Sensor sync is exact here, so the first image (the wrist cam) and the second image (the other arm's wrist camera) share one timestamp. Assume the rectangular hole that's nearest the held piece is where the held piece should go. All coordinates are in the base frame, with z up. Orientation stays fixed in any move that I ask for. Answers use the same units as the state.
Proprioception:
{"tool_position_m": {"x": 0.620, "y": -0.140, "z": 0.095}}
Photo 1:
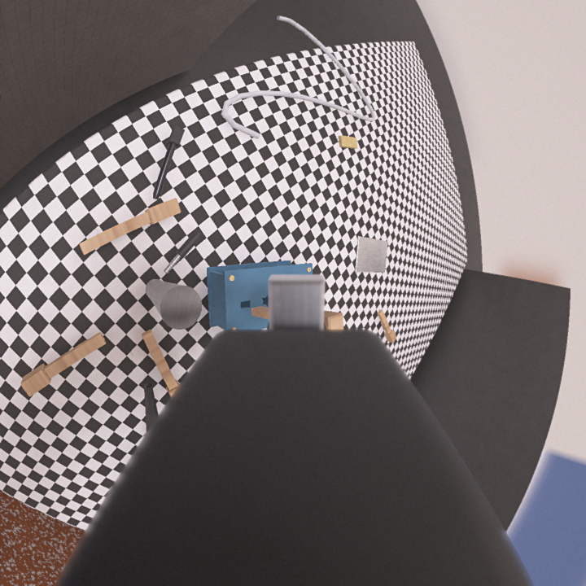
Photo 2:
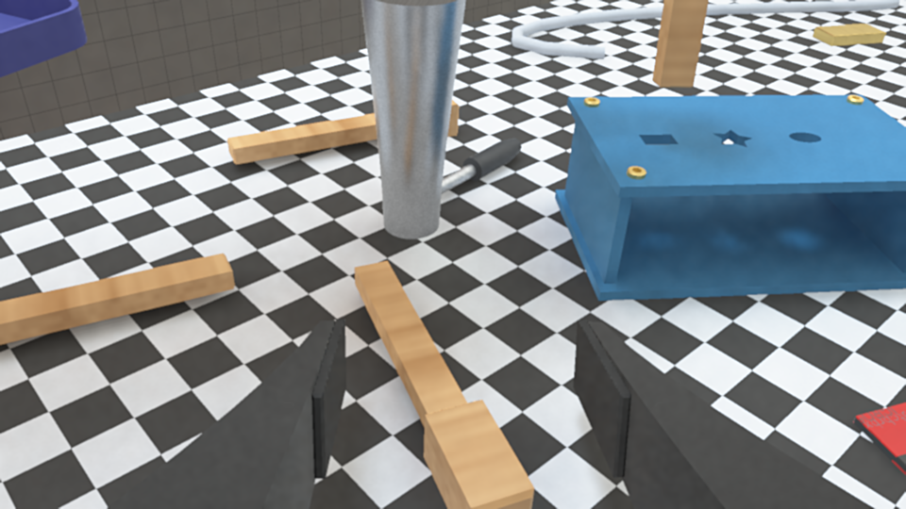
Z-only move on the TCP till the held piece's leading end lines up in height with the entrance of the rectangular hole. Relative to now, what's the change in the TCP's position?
{"x": 0.000, "y": 0.000, "z": -0.016}
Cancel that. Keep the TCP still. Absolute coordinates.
{"x": 0.620, "y": -0.140, "z": 0.095}
